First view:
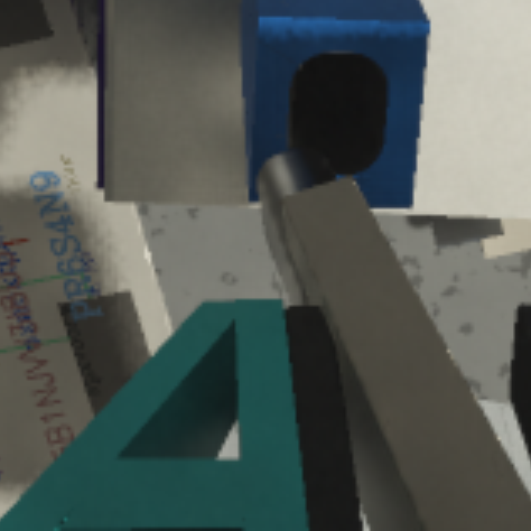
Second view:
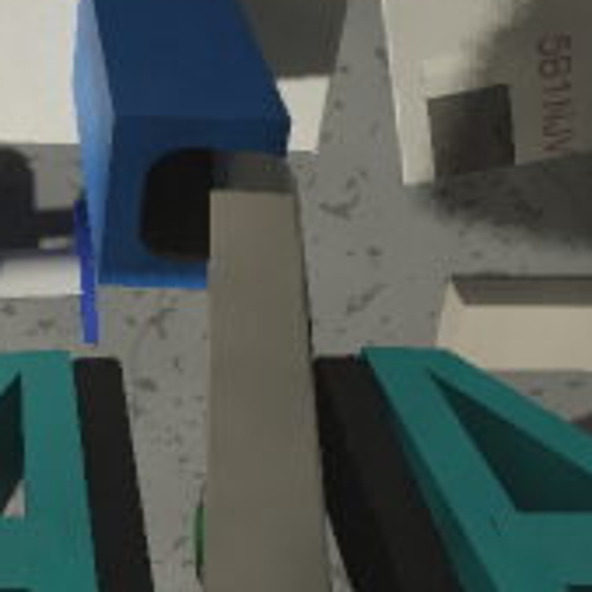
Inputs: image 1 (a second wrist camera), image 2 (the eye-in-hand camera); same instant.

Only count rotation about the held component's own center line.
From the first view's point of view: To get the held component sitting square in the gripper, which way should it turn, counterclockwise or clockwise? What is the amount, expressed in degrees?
Clockwise, 7 deg

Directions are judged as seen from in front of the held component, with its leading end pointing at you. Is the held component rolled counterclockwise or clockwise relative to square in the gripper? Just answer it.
Clockwise

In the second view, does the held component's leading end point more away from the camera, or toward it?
Away
